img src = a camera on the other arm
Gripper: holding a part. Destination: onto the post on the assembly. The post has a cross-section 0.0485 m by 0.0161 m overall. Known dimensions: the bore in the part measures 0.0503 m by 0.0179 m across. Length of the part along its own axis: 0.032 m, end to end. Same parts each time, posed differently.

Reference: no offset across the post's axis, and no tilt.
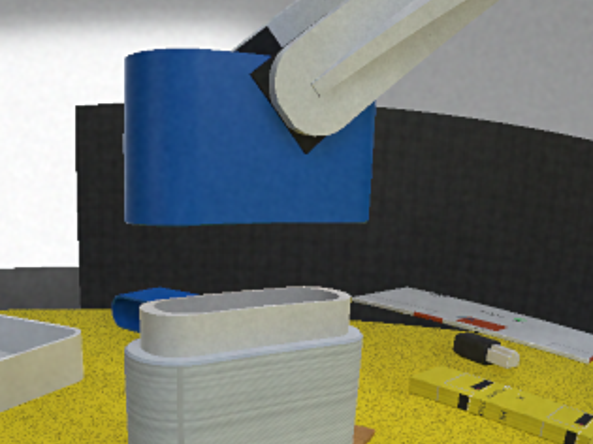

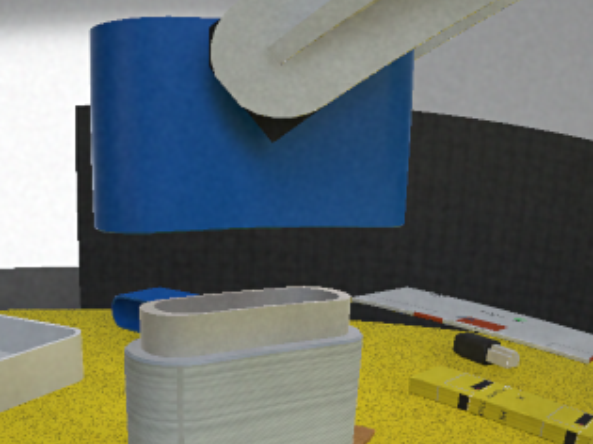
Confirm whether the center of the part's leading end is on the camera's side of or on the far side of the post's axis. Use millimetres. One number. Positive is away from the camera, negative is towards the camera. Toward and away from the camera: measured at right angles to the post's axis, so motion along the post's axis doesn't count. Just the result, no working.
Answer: -24
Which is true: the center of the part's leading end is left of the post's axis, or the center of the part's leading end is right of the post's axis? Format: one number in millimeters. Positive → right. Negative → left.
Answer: 0
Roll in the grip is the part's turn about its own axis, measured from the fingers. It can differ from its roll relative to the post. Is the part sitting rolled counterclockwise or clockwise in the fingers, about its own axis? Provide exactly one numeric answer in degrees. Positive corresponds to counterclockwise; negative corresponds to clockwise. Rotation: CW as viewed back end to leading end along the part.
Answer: 28

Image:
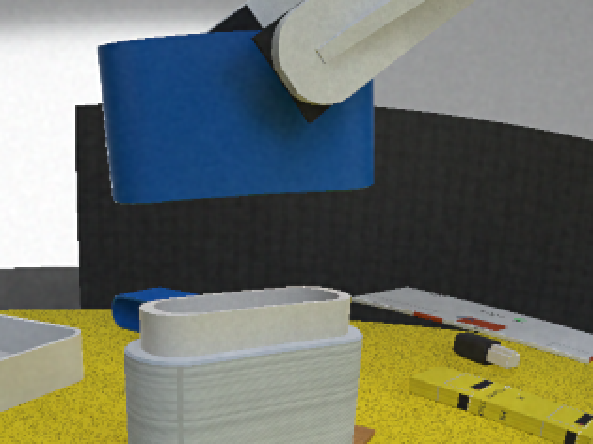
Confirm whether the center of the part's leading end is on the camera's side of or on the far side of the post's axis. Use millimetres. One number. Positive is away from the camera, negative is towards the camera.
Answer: 3
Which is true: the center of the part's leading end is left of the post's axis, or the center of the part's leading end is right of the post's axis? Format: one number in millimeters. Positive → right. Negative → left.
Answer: -2
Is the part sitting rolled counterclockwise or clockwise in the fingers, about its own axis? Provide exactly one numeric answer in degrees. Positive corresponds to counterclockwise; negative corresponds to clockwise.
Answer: -25
